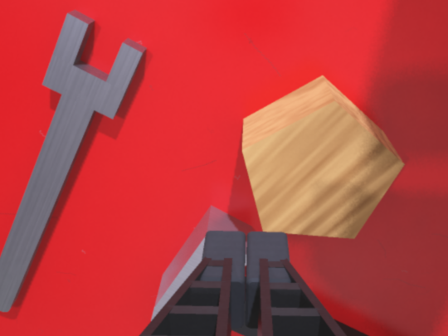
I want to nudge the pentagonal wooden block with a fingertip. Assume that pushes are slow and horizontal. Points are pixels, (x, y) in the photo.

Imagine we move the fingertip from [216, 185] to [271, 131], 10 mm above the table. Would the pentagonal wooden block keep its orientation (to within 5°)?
No
